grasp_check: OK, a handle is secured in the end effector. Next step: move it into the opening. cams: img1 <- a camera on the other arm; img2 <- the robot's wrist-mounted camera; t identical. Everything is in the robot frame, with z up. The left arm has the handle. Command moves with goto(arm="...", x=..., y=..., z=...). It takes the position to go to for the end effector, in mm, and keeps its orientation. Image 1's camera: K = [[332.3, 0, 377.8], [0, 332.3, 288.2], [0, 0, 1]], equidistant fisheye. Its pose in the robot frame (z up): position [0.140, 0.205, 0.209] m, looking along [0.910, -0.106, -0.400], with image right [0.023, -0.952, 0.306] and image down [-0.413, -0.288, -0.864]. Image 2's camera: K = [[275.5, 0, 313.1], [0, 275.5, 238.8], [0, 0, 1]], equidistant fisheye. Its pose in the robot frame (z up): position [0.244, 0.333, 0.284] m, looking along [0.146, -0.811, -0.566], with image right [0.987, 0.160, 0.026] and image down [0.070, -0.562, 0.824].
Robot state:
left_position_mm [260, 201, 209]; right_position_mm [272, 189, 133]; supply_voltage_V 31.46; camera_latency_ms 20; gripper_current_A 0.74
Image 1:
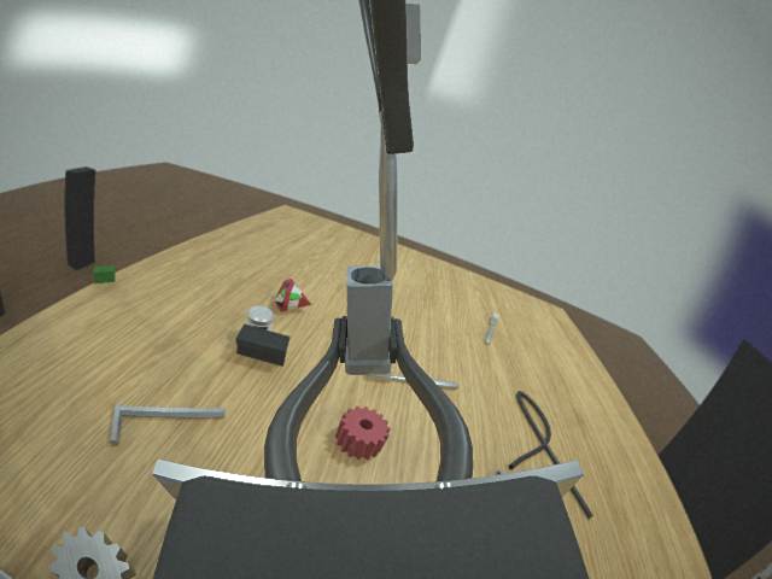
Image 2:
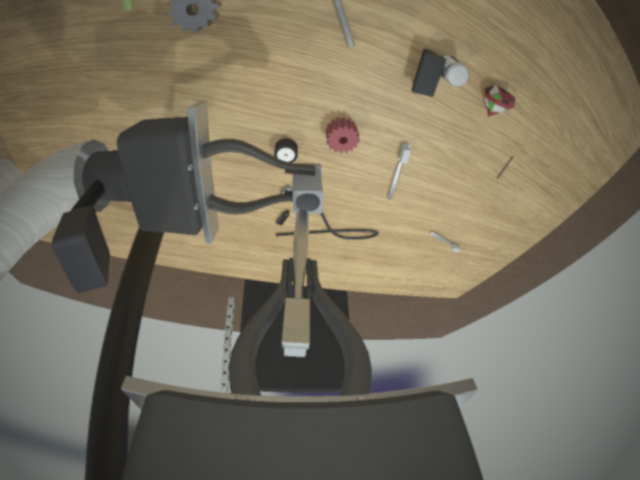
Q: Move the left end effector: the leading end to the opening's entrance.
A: goto(arm="left", x=262, y=209, z=207)
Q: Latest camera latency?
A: 20 ms
